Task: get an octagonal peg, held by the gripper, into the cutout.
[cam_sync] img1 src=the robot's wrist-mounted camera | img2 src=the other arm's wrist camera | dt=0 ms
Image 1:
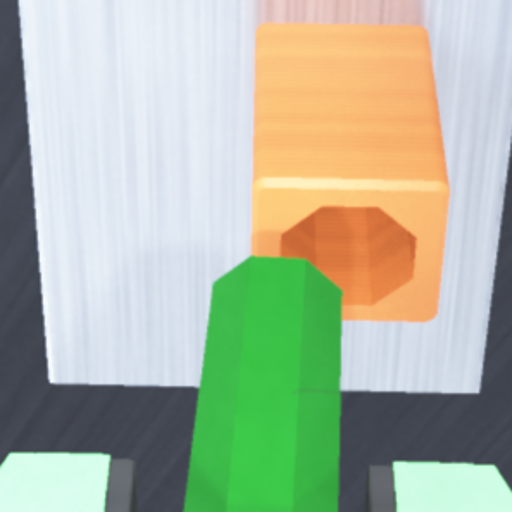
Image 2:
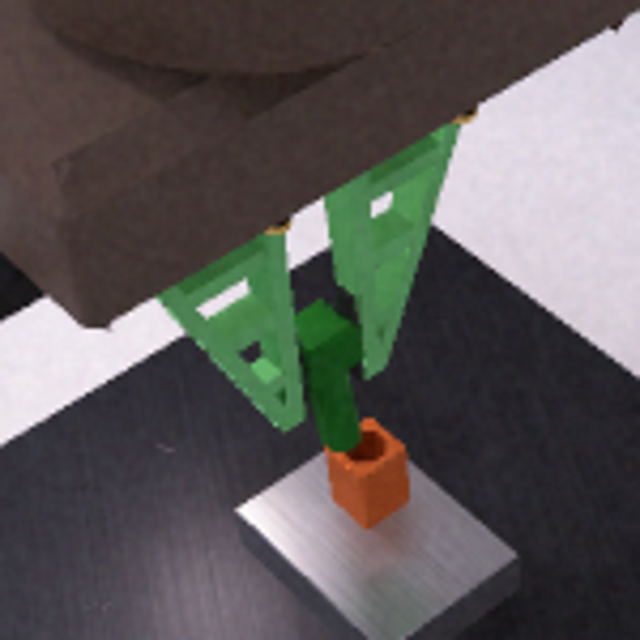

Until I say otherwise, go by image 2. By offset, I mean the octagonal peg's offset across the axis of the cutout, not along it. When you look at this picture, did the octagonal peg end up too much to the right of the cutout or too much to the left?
left
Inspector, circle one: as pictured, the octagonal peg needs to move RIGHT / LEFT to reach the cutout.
Right
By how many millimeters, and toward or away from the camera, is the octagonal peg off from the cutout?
1 mm toward the camera.
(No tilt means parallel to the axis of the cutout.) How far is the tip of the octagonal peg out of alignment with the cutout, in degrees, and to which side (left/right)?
4 degrees, right
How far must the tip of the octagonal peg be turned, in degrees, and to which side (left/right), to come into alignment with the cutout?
4 degrees, left
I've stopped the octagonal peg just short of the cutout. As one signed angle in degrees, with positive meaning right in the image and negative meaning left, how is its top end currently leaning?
-4°
